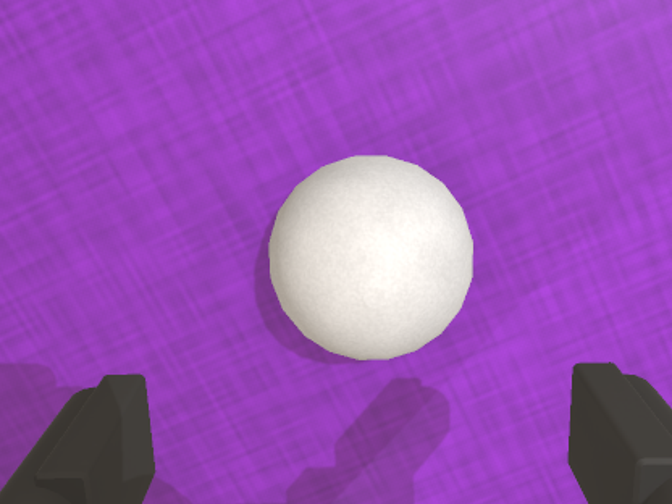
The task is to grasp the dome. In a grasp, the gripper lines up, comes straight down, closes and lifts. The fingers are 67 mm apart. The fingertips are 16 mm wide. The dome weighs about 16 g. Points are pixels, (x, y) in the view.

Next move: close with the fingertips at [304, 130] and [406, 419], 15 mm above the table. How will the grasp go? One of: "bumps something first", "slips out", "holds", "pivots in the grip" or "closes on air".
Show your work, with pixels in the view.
Way in: clear.
The fingers overlap it by 8 mm from their tips.
They meet a corner or a slope.
That's too steep for friction to hold.
Answer: slips out
